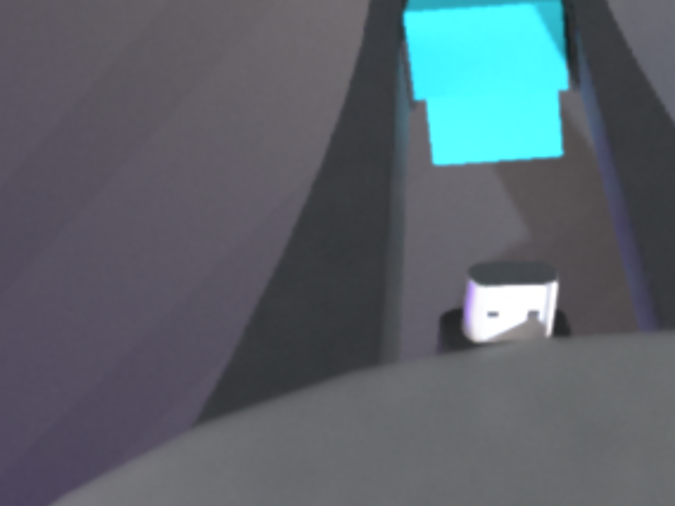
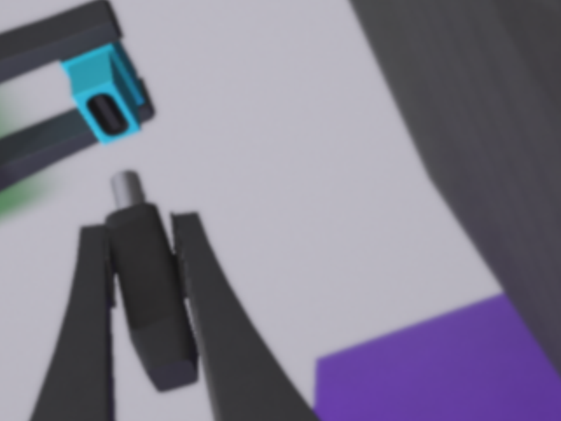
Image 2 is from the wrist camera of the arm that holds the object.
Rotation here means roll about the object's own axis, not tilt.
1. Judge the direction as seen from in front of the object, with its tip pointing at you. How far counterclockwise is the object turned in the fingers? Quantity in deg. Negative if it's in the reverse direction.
-7.4
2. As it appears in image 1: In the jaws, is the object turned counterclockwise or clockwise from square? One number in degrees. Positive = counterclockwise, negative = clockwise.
-7.4
